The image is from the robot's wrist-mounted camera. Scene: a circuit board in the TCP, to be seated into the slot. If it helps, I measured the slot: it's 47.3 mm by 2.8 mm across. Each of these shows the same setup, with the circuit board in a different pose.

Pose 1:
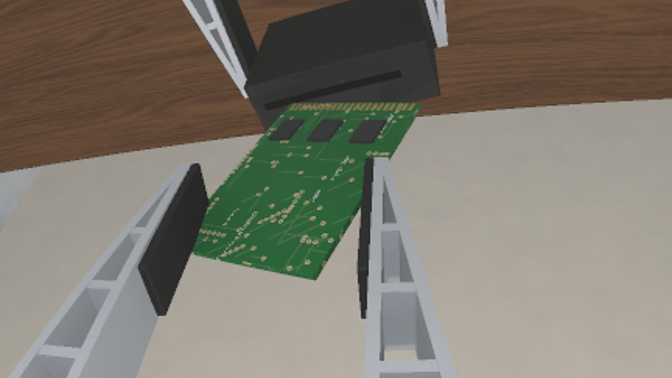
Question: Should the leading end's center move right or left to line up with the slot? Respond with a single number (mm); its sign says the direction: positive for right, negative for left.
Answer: -7.3

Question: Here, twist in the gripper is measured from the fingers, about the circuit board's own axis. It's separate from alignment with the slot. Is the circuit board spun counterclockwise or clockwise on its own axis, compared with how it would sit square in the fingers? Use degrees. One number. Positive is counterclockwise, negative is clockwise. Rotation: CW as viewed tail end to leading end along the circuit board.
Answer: 15

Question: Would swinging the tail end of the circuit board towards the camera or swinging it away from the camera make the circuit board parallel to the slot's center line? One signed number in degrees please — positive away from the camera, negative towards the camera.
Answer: -7

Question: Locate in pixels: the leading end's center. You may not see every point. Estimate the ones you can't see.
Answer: (352, 104)

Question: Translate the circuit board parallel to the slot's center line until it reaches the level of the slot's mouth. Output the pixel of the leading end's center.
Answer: (354, 83)

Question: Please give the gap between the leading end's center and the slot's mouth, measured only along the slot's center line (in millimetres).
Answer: 12.0

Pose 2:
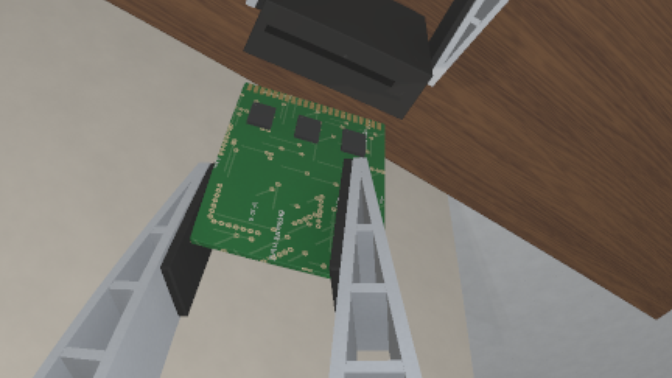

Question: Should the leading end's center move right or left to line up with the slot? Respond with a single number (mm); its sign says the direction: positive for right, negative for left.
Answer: 2.1

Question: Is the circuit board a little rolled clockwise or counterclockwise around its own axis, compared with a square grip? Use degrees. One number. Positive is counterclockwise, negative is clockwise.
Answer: -23

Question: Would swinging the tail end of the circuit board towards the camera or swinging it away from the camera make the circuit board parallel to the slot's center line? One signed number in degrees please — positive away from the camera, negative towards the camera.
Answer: 0

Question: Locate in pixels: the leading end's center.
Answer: (315, 104)

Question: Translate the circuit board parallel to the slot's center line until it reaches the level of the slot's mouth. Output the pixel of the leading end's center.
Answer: (321, 73)

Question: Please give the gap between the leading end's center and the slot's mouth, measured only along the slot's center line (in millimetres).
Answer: 19.2

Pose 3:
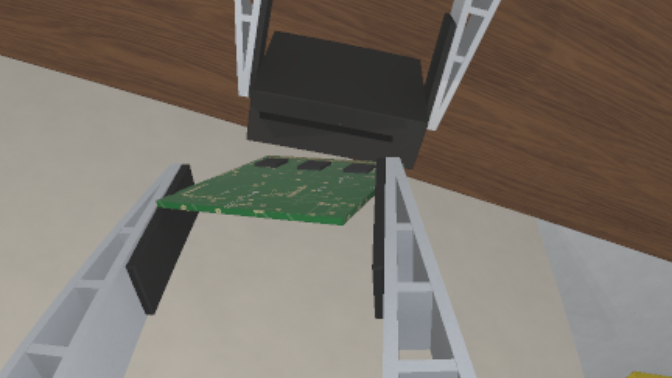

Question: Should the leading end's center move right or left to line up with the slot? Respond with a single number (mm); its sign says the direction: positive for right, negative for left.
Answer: -3.6

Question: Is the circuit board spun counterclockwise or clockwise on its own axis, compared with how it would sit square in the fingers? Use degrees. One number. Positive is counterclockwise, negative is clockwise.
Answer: -3

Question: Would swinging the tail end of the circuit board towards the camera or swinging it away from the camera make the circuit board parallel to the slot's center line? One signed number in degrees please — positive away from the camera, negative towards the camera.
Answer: 25

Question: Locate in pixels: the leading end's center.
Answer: (333, 161)

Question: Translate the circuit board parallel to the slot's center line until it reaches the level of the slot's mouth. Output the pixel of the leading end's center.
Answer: (336, 131)

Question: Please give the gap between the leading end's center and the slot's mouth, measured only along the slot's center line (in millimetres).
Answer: 17.1

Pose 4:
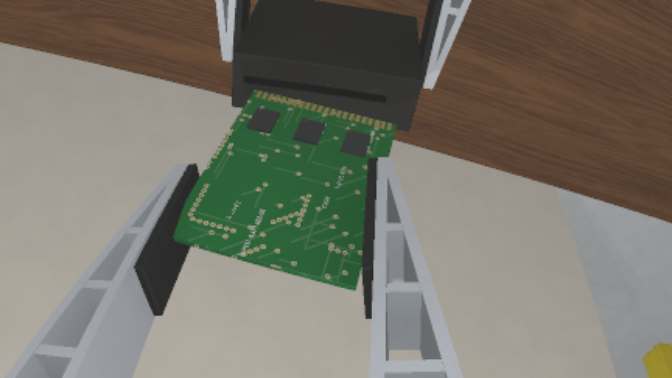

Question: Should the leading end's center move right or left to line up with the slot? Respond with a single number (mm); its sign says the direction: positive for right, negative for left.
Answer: -4.3

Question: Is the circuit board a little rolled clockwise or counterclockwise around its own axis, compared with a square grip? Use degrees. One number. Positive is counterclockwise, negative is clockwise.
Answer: -13

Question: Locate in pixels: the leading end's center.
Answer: (324, 108)

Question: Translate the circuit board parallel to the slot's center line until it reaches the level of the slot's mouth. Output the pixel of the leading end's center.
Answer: (327, 91)

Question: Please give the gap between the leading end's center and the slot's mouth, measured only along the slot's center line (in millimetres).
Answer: 9.9

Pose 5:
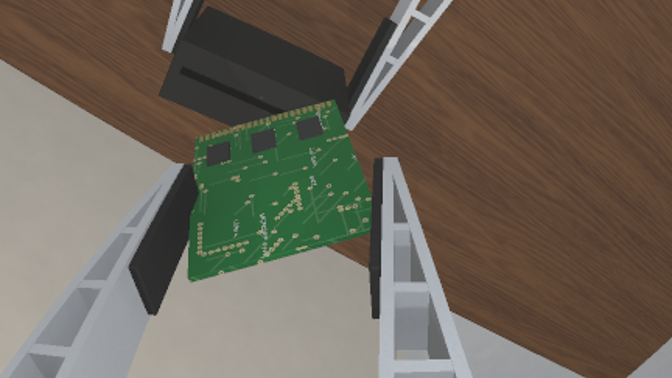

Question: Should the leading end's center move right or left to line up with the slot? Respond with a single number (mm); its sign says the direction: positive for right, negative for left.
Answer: -7.6

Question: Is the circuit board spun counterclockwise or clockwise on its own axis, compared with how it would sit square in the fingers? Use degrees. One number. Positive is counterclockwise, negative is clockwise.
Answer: 7

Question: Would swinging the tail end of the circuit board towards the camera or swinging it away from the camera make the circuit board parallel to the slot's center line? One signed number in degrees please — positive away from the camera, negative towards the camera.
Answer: -2

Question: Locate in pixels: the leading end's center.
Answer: (264, 119)

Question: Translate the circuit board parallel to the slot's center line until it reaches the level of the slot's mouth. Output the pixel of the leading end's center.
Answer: (266, 110)

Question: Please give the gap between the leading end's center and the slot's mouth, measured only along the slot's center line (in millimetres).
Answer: 7.5

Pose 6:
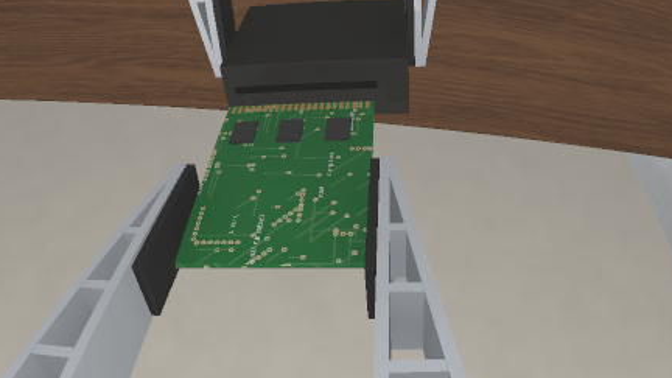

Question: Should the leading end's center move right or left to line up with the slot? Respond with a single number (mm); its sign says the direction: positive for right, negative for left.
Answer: 0.0

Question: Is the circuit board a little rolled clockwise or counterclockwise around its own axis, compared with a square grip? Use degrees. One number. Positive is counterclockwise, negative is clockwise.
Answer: 0

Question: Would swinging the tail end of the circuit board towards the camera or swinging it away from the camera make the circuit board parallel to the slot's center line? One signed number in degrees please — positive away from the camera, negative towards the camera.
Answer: 0

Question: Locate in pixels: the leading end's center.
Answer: (300, 105)

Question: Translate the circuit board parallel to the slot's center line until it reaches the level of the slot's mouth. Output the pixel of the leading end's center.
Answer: (304, 87)

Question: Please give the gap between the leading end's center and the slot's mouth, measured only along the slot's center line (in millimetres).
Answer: 10.6
